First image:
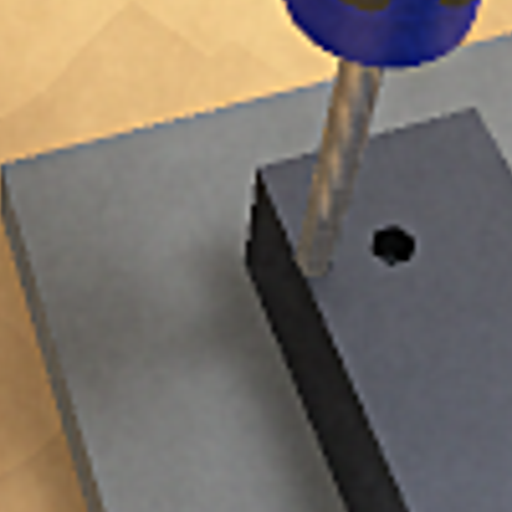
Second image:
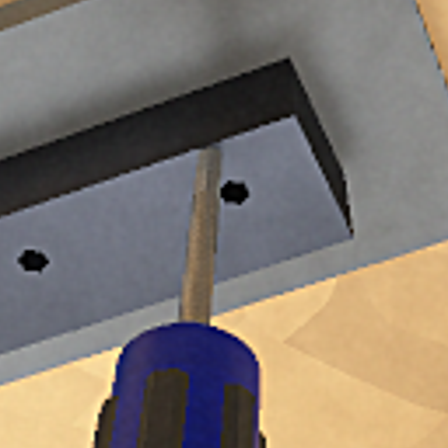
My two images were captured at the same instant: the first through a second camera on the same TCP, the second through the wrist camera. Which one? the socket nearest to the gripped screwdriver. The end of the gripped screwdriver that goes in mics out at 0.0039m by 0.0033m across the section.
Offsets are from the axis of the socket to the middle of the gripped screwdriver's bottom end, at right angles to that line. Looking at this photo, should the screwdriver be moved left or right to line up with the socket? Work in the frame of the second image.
It should be moved right.

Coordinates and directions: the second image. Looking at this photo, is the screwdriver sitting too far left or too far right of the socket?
It's sitting too far left.

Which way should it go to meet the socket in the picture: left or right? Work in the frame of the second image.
Right

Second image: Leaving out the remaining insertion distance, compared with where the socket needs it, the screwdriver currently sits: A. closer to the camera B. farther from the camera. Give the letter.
A

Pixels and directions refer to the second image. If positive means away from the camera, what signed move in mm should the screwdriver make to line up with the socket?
+7.8 mm

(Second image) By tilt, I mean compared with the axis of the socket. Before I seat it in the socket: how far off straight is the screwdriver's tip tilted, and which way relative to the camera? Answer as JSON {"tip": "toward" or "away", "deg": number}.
{"tip": "toward", "deg": 2}

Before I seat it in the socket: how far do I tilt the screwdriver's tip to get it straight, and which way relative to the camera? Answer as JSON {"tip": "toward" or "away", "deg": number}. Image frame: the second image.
{"tip": "away", "deg": 2}

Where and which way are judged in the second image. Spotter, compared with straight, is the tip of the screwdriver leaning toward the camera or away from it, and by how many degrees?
Toward the camera, 2°

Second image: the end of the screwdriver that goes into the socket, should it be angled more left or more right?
left

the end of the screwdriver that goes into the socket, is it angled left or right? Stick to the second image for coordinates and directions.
right
